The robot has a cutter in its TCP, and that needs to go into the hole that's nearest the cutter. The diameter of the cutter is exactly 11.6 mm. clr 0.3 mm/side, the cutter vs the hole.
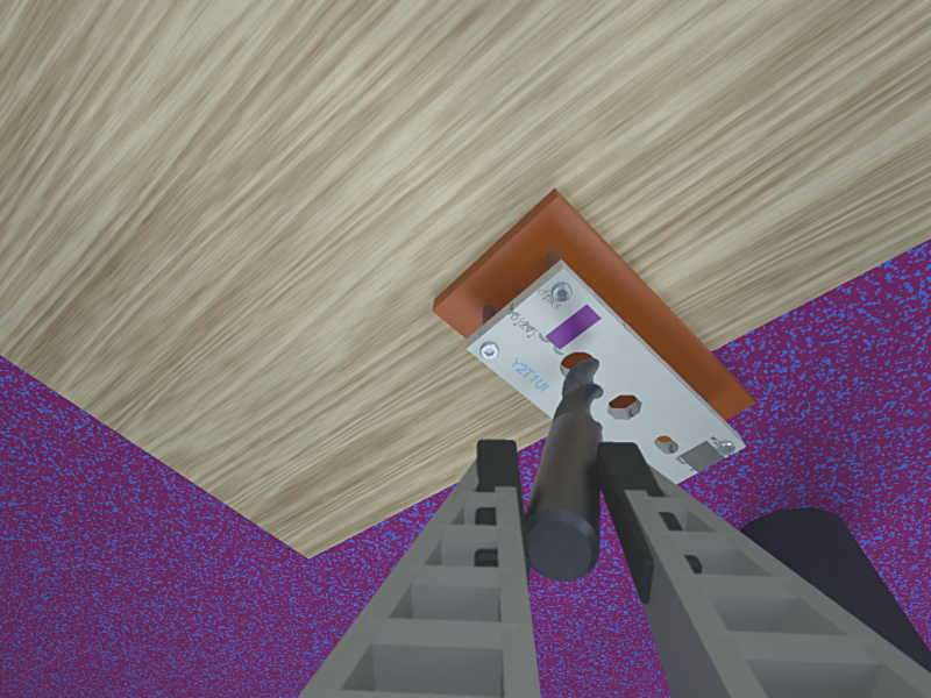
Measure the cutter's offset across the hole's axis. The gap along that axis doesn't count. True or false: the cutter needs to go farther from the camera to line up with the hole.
True
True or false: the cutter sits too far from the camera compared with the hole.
False
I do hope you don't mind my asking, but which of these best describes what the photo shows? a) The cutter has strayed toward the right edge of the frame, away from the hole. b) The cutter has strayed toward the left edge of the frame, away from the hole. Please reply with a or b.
a
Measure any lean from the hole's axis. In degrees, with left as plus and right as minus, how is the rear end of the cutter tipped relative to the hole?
+6°
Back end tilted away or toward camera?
toward
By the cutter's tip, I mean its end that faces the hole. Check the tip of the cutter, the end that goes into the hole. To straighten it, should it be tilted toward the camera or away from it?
Toward the camera
